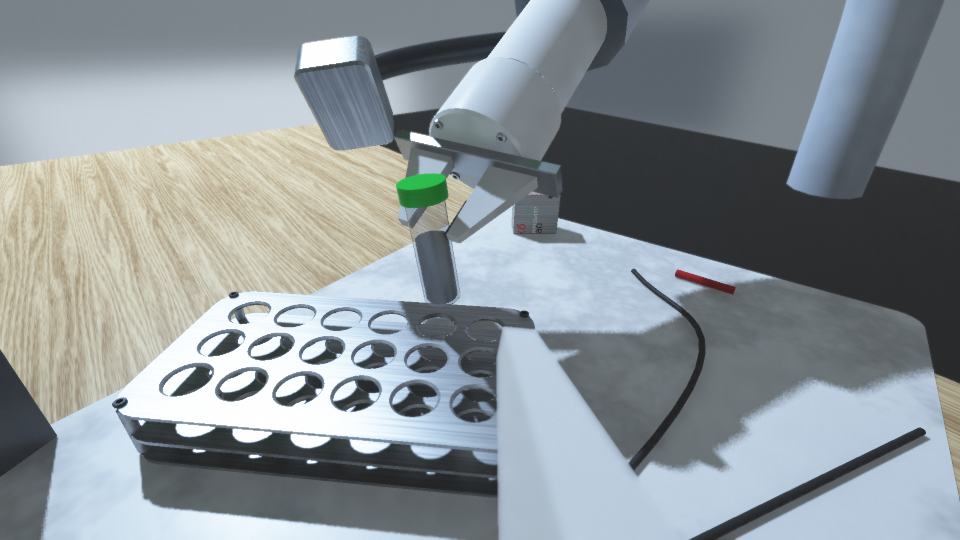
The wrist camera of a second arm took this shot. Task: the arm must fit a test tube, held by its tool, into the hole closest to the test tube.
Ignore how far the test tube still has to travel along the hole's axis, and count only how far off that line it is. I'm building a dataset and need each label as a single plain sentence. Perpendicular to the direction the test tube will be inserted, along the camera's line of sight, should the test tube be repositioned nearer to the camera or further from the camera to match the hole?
It should be repositioned nearer to the camera.
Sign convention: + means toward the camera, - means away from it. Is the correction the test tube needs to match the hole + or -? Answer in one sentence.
The correction is +.
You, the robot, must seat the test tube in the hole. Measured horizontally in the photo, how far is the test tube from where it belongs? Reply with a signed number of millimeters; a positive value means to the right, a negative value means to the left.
+3.5 mm
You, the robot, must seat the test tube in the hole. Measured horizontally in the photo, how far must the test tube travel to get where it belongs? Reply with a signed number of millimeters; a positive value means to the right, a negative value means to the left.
-3.5 mm
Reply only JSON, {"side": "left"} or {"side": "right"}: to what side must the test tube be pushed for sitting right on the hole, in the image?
{"side": "left"}
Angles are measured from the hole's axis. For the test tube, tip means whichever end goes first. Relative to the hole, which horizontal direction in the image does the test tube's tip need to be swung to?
Left
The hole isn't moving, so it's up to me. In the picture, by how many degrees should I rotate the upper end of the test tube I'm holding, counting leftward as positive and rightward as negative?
-7°
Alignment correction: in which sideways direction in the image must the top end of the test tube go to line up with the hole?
Right
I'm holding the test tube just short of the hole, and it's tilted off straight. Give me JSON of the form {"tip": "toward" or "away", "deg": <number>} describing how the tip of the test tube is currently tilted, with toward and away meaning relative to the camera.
{"tip": "toward", "deg": 2}
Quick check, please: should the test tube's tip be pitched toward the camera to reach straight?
No
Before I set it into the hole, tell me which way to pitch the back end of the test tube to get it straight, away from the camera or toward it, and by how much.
Toward the camera by 2°
